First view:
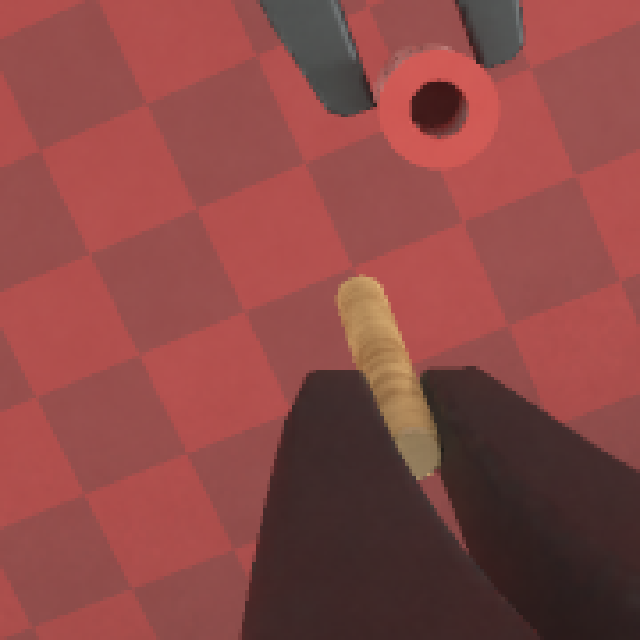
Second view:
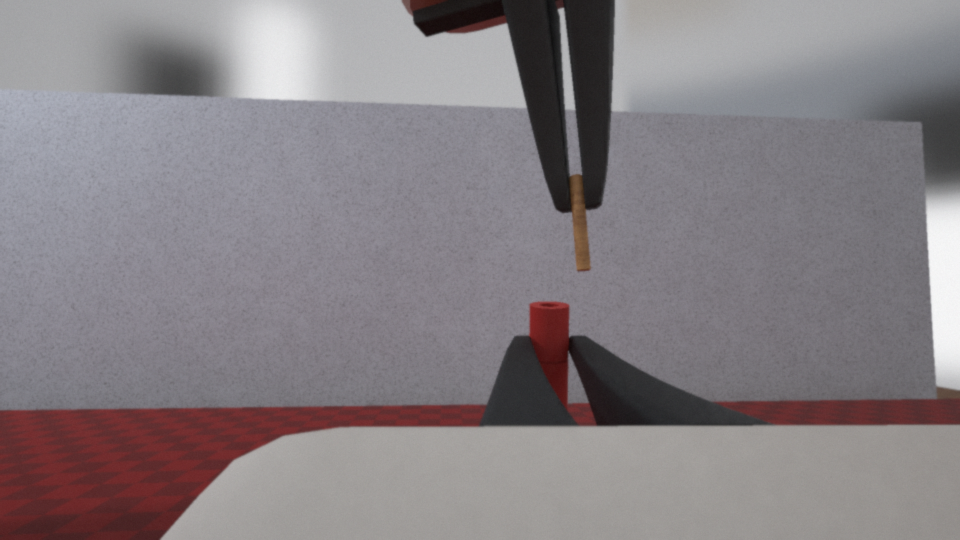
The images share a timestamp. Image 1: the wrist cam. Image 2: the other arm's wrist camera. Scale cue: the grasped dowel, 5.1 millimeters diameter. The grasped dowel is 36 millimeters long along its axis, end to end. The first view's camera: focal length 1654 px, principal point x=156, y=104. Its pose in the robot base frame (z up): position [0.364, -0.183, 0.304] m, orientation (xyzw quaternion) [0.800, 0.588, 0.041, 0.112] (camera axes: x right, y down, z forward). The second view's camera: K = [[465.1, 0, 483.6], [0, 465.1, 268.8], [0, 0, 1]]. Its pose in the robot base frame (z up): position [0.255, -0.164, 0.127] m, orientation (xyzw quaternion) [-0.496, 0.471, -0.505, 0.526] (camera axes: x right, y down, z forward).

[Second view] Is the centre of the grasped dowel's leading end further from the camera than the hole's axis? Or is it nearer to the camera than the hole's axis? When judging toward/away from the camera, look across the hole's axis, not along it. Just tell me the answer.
further
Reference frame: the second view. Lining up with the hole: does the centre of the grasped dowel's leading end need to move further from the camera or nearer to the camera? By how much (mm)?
nearer, 18 mm
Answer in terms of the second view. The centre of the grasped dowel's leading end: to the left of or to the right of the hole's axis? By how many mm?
right, 12 mm
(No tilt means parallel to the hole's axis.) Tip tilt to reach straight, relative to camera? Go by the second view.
13° away from the camera.
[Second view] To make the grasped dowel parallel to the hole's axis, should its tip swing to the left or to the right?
left
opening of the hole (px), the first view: x=438, y=109
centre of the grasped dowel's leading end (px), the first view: x=360, y=297
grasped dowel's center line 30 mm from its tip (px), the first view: x=404, y=426
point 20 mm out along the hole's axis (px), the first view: x=449, y=122
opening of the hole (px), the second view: x=549, y=304
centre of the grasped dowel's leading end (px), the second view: x=583, y=270
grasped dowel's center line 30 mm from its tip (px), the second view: x=577, y=190
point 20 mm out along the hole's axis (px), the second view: x=550, y=244
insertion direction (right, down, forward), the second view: [0.00, 0.99, 0.11]
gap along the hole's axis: 9 mm
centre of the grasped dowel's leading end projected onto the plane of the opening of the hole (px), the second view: x=583, y=296
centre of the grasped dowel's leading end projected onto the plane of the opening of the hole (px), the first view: x=359, y=282
